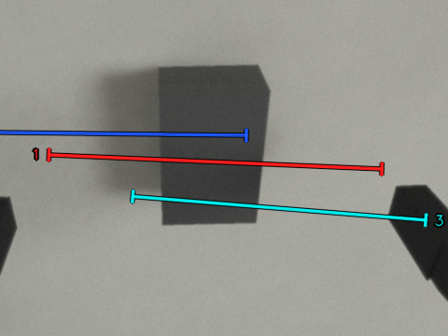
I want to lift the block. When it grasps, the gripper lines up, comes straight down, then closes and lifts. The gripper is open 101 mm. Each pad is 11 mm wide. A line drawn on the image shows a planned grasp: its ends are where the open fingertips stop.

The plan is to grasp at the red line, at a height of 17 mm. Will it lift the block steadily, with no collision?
Yes
